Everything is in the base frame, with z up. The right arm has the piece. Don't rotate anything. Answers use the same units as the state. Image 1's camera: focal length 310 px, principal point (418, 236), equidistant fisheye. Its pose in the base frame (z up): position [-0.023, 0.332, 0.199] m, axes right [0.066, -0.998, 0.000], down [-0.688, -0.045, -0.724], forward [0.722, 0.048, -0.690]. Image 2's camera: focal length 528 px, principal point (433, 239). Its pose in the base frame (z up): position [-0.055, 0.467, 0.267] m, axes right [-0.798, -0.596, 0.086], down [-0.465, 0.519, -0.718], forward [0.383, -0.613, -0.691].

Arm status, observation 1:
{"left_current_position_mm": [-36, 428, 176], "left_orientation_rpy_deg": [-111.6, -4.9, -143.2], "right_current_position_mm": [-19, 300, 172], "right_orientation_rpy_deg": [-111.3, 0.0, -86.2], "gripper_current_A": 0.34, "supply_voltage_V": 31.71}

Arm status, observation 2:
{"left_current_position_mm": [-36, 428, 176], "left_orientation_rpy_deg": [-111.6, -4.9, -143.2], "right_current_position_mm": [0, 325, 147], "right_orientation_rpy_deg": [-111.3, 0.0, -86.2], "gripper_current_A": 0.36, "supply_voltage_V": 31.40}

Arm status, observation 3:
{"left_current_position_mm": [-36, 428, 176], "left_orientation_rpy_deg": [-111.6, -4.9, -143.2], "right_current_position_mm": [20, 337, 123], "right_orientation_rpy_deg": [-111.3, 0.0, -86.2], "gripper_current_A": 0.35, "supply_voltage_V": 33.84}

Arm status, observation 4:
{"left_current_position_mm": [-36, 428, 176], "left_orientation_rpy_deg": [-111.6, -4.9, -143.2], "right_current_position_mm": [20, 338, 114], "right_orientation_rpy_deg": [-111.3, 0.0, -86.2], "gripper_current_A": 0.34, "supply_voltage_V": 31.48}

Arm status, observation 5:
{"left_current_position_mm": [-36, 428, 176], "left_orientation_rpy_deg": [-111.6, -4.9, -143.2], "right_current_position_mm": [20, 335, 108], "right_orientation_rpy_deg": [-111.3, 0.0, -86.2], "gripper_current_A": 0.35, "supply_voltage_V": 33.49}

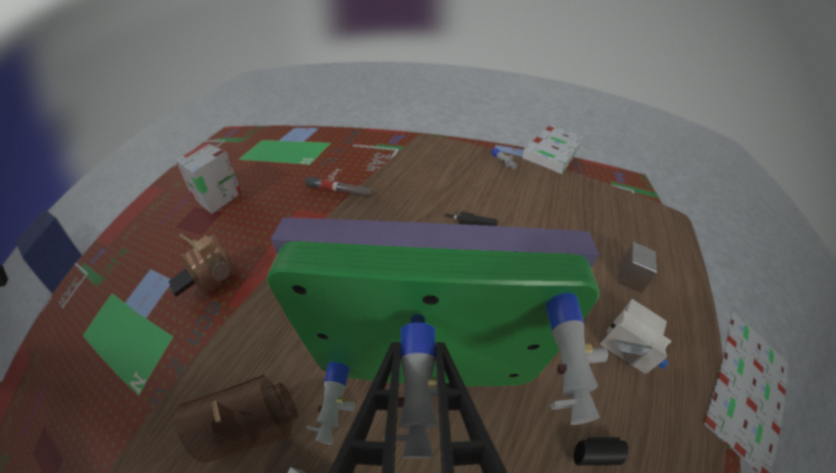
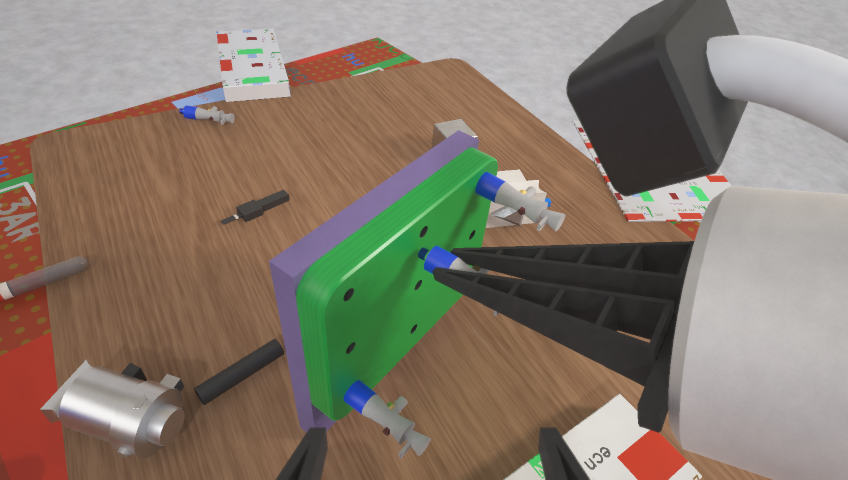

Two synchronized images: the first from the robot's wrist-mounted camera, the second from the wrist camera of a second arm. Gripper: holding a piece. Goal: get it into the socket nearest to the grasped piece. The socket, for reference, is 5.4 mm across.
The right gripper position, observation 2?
[0, 325, 147]
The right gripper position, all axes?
[20, 335, 108]
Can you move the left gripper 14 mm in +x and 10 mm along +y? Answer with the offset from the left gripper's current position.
[14, 10, 0]
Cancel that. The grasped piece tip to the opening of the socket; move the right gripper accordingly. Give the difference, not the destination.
[2, -4, 8]
